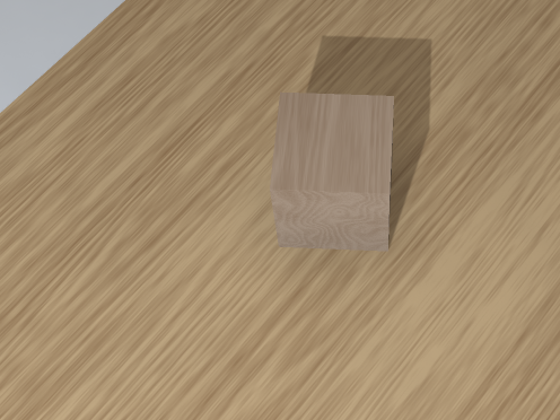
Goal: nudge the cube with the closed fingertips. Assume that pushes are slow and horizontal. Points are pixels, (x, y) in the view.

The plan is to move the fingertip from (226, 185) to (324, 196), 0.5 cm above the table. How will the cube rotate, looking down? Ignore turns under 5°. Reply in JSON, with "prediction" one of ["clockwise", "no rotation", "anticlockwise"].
{"prediction": "no rotation"}

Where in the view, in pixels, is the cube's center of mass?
(335, 173)
